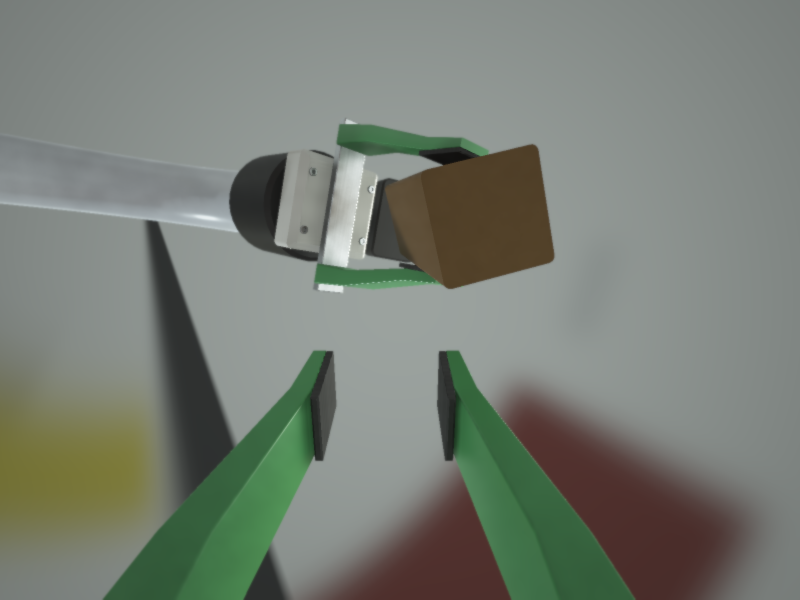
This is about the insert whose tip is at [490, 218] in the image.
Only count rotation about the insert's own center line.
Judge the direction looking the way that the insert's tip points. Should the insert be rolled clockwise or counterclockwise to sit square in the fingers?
Counterclockwise

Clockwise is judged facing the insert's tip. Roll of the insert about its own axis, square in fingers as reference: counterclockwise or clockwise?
Counterclockwise

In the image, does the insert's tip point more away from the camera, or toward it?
Toward
